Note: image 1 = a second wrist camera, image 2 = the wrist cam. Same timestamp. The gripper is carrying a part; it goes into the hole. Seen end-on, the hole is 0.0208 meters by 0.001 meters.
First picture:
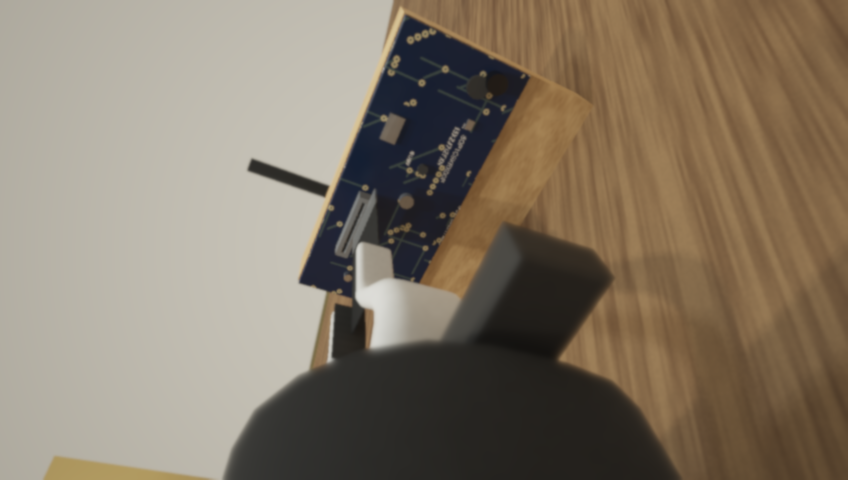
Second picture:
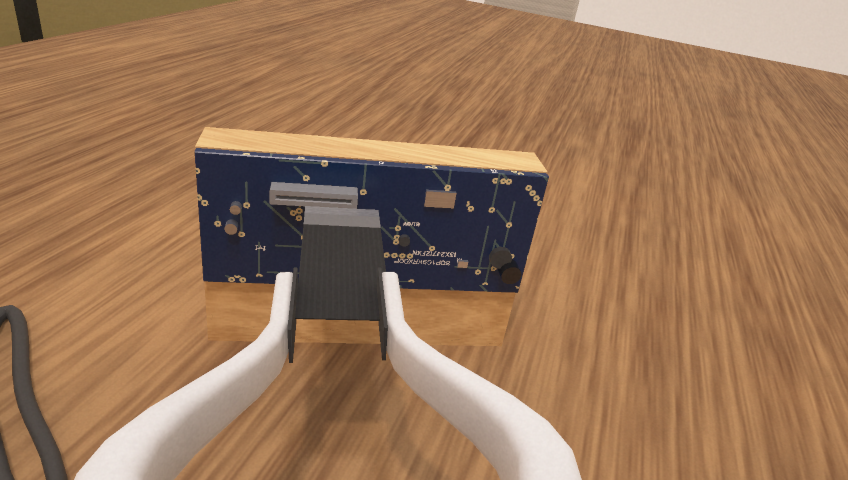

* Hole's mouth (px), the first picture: [353, 228]
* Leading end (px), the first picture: [364, 214]
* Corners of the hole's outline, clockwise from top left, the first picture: [362, 203], [365, 204], [344, 252], [341, 252]
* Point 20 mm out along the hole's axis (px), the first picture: [352, 260]
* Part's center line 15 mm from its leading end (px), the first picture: [364, 237]
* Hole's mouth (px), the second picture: [314, 199]
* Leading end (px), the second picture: [342, 208]
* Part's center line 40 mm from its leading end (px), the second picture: [343, 294]
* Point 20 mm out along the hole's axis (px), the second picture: [311, 236]
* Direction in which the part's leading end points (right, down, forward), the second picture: [-0.12, -0.53, 0.84]
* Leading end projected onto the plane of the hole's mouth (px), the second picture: [342, 204]
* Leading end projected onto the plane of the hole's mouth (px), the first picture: [364, 210]
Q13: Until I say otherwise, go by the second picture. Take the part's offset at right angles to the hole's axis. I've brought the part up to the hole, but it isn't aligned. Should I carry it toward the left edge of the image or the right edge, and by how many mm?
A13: The left edge, 7.9 mm
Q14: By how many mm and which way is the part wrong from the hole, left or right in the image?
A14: 7.9 mm right
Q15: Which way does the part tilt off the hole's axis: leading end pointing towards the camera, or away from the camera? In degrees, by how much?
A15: 0°
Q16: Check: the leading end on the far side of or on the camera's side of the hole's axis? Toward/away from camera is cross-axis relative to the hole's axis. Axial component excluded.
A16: Far side
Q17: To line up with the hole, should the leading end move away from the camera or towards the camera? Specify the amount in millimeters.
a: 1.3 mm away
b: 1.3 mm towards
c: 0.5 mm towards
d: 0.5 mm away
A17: b
